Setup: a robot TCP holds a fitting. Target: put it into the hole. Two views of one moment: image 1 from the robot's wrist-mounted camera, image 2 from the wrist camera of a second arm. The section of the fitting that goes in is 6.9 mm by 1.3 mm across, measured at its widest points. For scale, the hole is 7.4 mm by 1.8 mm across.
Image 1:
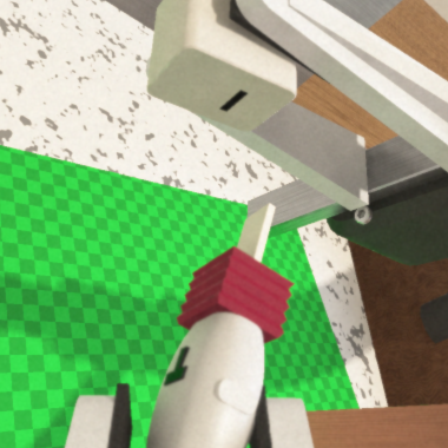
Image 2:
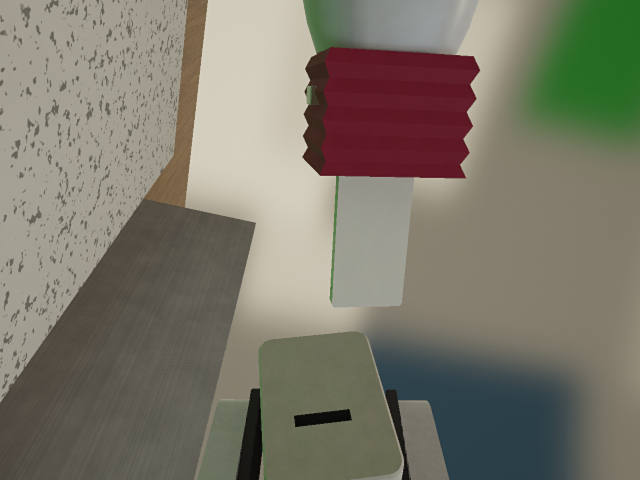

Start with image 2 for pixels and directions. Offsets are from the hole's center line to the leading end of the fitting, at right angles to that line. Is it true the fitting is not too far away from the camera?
Yes
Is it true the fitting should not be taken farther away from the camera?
No
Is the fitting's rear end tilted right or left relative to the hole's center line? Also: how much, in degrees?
1° right
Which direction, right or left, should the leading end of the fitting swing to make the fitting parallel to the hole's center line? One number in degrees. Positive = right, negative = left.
1
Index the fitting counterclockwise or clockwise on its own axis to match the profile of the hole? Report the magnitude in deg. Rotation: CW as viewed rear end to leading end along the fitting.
1° clockwise
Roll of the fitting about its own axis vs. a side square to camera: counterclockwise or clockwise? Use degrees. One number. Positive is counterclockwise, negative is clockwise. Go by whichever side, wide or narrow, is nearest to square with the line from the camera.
16
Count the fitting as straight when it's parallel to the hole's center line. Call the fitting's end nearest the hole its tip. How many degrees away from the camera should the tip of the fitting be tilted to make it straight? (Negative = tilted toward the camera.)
18°
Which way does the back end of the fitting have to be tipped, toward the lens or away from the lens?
Toward the lens
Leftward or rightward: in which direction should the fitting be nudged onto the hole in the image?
Leftward
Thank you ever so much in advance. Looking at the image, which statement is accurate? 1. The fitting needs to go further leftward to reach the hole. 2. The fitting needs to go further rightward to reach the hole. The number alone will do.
1
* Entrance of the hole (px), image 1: (233, 101)
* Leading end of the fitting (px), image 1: (260, 212)
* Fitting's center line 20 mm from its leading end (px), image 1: (231, 315)
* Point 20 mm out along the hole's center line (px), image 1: (228, 196)
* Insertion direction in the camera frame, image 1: [0.06, -0.90, 0.43]
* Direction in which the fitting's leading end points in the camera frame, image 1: [0.28, -0.74, 0.61]
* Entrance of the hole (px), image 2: (322, 417)
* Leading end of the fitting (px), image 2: (365, 304)
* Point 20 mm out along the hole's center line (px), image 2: (323, 302)
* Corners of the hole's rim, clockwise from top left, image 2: (293, 415), (349, 408), (352, 420), (295, 427)
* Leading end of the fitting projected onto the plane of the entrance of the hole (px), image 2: (355, 443)
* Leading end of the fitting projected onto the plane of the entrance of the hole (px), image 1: (262, 99)
